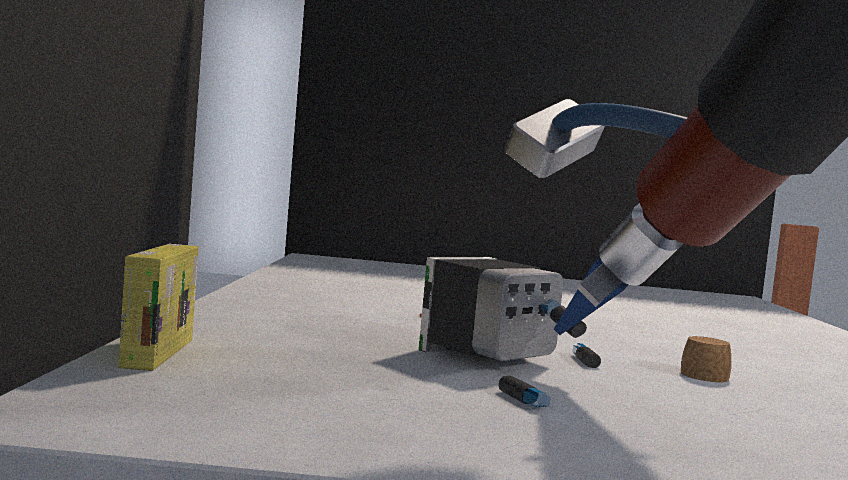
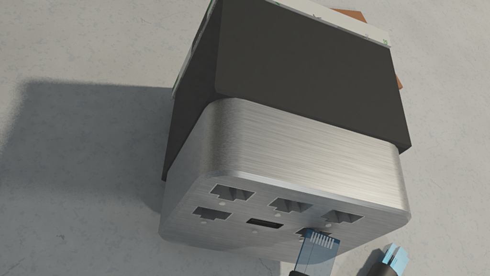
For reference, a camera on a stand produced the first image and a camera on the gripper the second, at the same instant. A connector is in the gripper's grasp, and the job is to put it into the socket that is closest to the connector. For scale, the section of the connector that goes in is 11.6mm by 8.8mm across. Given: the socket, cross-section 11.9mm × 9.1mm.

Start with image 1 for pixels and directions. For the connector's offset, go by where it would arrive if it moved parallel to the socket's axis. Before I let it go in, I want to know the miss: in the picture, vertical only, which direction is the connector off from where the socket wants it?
Up

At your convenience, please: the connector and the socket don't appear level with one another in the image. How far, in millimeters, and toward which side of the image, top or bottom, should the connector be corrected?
Toward the bottom, 4.8 mm

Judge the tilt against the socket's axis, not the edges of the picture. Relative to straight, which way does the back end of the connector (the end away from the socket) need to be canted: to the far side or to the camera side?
Far side

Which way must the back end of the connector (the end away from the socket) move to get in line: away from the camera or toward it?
Away from the camera

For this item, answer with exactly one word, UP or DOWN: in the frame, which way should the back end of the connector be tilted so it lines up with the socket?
UP

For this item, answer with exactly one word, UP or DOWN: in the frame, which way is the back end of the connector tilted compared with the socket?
DOWN

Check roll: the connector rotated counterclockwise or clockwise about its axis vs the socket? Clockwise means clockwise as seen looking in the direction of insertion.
counterclockwise
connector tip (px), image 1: (546, 304)
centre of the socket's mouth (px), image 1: (543, 309)
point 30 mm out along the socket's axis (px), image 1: (573, 316)
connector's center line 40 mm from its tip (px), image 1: (575, 327)
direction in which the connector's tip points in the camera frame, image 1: [-0.41, -0.37, 0.83]
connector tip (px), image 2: (323, 236)
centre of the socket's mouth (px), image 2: (313, 233)
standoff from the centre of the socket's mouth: 2.4 mm
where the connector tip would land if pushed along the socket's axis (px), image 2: (323, 229)
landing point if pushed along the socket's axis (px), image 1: (544, 303)

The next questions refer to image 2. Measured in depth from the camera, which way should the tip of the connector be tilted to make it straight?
Away from the camera

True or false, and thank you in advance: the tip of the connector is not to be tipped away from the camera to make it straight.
False
